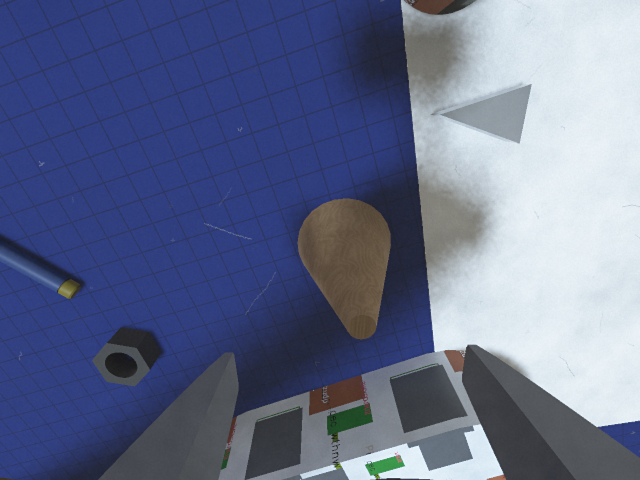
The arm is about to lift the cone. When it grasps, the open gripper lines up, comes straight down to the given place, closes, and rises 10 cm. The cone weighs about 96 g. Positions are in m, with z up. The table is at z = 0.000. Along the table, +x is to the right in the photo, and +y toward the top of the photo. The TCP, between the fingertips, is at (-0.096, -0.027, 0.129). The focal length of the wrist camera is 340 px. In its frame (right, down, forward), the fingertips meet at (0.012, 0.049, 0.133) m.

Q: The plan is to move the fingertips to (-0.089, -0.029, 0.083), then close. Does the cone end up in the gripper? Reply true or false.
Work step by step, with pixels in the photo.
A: Open fingertips: (270, 308) and (442, 302)
Their height above the table: 0.083 m
Way in: clear.
The fingers overlap it by 0.021 m from their tips.
Width at the pads: 0.024 m
Once gripped, the pads press on it about 15° from head-on.
Weight: about 96 g
Center of mass: (348, 261), 0.002 m horizontally from the middle of where it's gripped
The pads can hold that.
Answer: true
